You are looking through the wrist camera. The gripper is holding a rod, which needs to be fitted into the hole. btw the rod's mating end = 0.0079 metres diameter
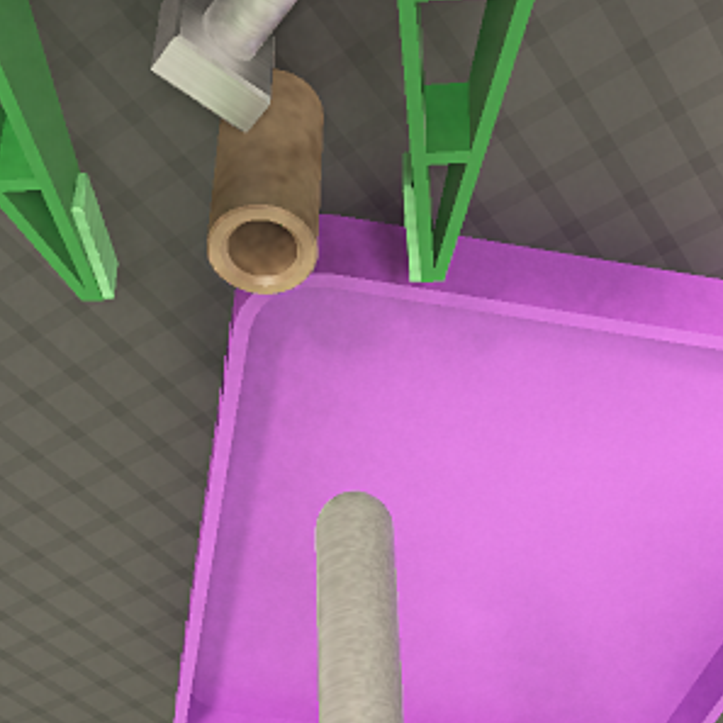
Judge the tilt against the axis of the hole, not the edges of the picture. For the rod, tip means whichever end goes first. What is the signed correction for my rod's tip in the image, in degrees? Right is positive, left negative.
3°

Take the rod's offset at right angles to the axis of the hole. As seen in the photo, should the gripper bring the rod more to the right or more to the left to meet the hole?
It should bring it more to the left.

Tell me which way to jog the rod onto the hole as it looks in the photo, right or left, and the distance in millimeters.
Left, 11.8 millimeters

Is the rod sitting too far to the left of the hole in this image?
No

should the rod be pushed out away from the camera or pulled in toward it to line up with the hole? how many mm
pushed out away from the camera, 13.5 mm

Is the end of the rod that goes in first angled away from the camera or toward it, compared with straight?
toward

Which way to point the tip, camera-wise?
Away from the camera.

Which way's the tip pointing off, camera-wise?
Toward the camera.
